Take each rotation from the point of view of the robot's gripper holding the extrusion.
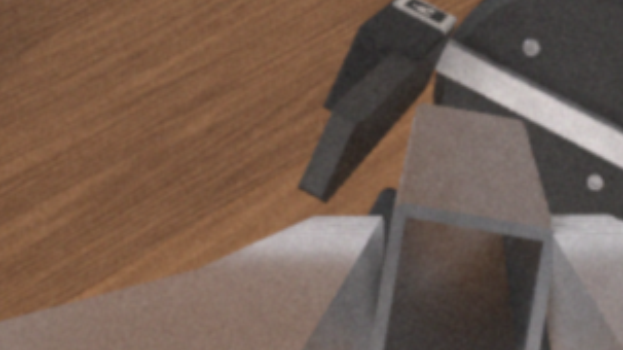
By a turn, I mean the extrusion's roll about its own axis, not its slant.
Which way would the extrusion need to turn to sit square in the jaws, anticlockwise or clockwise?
anticlockwise
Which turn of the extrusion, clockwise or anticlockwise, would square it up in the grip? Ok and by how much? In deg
anticlockwise, 10.1°
